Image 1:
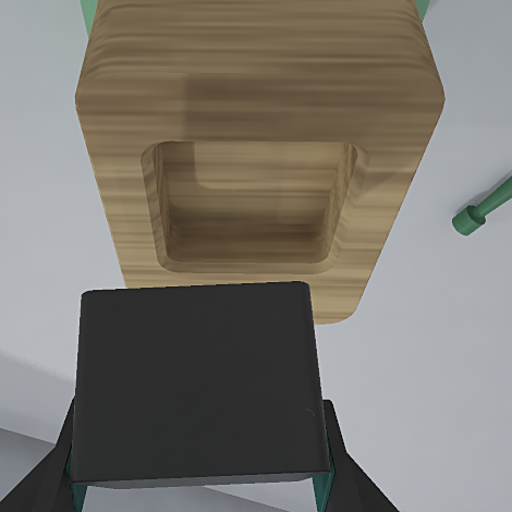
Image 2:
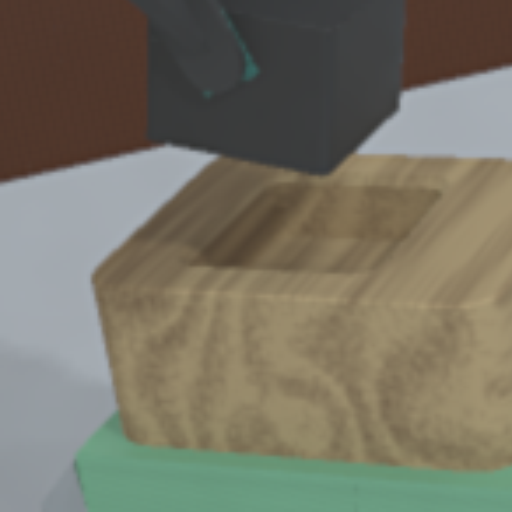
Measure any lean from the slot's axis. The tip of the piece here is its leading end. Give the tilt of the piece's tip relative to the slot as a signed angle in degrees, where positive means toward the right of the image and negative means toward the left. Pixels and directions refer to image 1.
-3°
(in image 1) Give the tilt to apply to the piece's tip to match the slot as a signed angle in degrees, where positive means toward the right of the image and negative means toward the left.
+3°
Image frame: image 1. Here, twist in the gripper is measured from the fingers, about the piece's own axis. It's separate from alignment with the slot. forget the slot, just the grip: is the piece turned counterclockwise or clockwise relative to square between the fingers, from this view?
counterclockwise
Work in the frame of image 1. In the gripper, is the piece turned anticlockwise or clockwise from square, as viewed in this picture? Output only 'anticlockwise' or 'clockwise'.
anticlockwise
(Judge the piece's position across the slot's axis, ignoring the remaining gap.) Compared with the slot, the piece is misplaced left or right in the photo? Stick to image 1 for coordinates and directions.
Left
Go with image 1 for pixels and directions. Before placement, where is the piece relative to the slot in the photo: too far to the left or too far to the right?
It's too far to the left.
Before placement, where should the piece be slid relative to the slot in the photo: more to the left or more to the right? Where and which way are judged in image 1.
It should be slid more to the right.
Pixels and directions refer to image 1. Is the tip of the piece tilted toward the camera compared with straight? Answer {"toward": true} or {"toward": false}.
{"toward": true}
